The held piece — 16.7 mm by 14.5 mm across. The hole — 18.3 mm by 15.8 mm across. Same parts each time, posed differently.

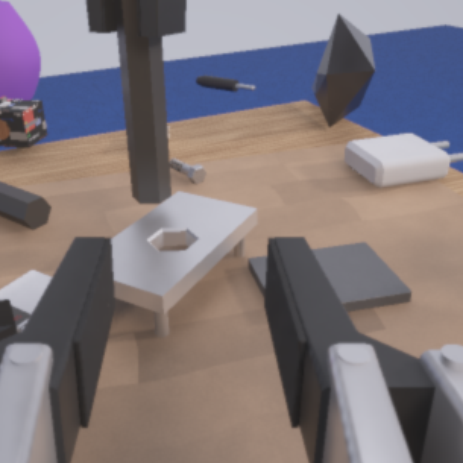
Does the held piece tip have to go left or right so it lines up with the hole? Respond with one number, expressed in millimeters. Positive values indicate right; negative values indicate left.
7.2

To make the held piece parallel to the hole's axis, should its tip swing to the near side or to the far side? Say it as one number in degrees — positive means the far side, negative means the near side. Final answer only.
1

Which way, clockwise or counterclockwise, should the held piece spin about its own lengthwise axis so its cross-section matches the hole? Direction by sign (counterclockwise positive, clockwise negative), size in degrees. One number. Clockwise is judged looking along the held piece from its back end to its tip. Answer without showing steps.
2
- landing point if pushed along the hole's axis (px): (152, 208)
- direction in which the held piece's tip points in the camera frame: [0.04, 0.89, 0.45]

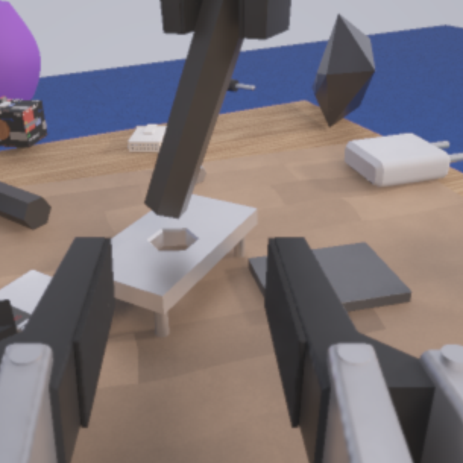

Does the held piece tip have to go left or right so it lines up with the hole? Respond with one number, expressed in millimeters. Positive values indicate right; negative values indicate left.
2.0

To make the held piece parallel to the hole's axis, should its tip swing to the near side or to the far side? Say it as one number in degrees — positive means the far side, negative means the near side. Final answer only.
-4

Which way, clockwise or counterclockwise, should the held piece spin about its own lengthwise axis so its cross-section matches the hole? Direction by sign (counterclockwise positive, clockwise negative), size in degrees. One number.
-11
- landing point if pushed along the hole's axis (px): (167, 238)
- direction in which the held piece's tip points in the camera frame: [-0.28, 0.83, 0.48]
